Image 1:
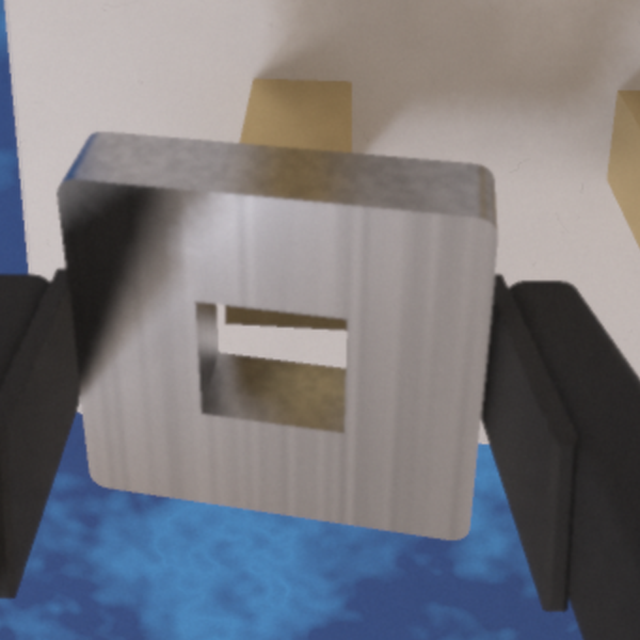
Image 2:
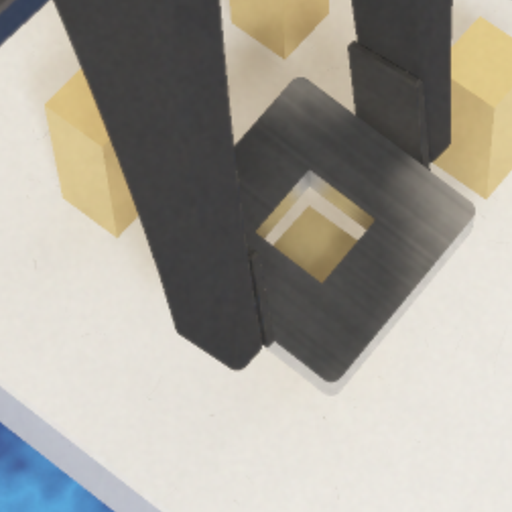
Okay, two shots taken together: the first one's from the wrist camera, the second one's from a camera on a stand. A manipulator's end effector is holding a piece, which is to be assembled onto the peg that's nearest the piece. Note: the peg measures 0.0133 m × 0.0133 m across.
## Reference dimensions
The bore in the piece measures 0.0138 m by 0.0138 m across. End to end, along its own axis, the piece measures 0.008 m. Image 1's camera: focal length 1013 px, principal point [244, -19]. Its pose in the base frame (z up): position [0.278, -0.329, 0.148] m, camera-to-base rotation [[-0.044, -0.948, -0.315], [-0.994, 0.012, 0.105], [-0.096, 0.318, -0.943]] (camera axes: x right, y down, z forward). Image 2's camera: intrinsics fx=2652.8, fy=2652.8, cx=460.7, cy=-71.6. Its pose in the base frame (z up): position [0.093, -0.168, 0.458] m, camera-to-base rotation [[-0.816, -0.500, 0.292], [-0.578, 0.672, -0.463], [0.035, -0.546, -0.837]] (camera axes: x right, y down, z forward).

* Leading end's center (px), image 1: [284, 307]
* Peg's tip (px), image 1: [287, 274]
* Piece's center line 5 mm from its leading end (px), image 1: [276, 344]
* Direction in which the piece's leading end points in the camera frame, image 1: [0.19, -0.40, 0.90]
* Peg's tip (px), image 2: [314, 255]
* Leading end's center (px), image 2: [315, 242]
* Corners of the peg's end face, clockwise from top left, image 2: [308, 205], [370, 249], [320, 306], [258, 261]
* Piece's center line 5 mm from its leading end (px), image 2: [315, 232]
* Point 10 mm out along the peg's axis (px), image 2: [313, 228]
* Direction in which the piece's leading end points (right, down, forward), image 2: [-0.05, 0.43, 0.90]
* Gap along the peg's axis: 5.3 mm
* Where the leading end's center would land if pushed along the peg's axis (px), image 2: [315, 256]
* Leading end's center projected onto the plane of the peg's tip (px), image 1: [287, 276]
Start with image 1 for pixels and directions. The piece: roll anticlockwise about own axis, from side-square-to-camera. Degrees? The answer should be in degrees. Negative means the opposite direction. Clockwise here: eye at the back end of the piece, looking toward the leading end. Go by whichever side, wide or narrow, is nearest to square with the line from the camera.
10
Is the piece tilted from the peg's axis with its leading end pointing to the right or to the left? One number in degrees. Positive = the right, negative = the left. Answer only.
5
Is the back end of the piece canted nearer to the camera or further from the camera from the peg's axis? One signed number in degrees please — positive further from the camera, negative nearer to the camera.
6
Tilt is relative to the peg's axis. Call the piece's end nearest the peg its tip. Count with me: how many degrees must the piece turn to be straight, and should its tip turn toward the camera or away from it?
6 degrees, away from the camera.
